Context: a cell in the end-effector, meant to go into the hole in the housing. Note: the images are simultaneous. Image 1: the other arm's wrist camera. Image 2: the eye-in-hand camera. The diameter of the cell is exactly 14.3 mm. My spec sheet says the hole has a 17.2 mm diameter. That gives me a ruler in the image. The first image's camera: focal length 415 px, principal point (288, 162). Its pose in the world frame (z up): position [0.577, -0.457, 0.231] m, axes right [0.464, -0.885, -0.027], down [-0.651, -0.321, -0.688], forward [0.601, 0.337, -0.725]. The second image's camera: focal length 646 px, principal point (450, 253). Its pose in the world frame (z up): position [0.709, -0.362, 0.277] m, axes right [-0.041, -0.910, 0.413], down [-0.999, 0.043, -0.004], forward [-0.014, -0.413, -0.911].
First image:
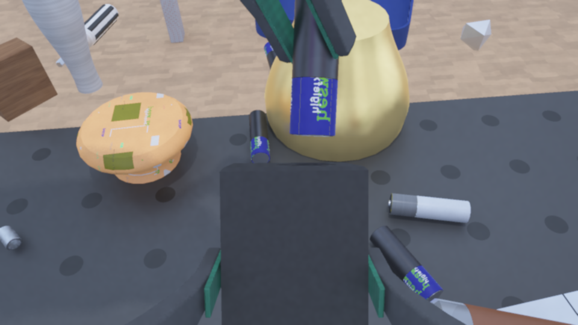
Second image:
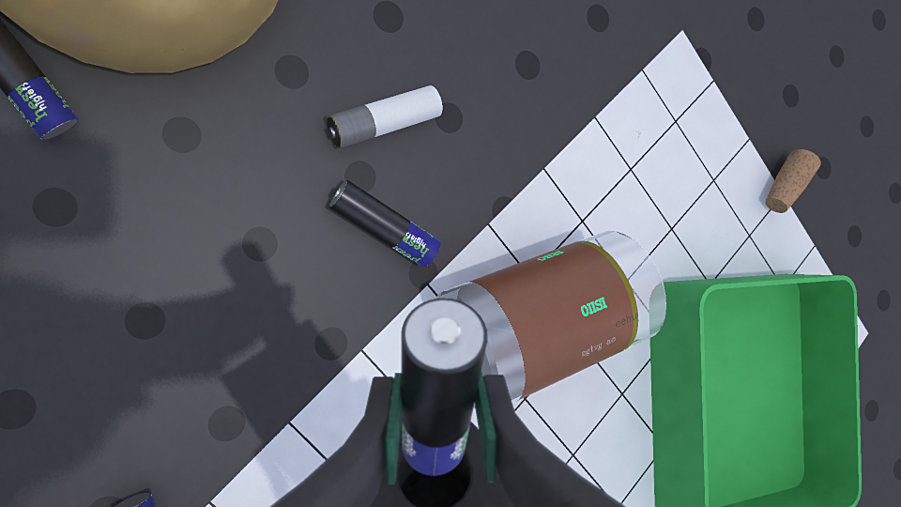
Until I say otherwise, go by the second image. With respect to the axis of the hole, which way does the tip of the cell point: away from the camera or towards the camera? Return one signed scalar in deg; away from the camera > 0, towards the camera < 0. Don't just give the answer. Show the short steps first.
If it were straight, the cell would be seen about 22° from end-on
It's seen about 21° from end-on
Its rear end leans 22 - 21 = 1° towards the camera, so its tip points away from the camera
Answer: 1

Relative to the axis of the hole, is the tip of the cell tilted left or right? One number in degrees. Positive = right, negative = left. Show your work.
Tip at (433, 444)
50 mm back along its center line: (444, 333)
If it were straight, that would be at (422, 328)
The difference has a component of 21.9 px right
At about 6.07 px/mm, that's 21.9 / 6.07 = 3.6 mm
Its rear end leans asin(3.6 / 50) = 4° that way, so its tip points left
Answer: -4

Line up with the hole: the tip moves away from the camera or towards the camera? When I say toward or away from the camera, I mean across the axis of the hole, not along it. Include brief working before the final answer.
The second image: tip at (433, 444), hole at (434, 472)
The first image: tip at (312, 135), hole at (306, 164)
Let g be the gap along the axis, d the offset away from the second image's camera, and s the offset to the right in the second image
s ≈ 0.5 mm
In the second image it looks 5.9 mm out along the axis: 0.33 g + 0.94 d = 5.9
In the first image it looks 9.0 mm out along the axis: 1.0 g + 0.03 d - 0.02 s = 9.0
Solving: g = 8.9 mm, d = 3.1 mm
Answer: towards
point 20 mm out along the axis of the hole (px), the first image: (305, 99)
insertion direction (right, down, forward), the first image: [0.01, 1.00, 0.04]
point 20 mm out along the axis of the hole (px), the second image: (430, 439)
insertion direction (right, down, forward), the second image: [0.02, 0.61, 0.79]
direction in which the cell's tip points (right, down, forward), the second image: [-0.06, 0.60, 0.80]
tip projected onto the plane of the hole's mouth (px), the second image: (435, 458)
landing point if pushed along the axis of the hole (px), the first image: (312, 163)
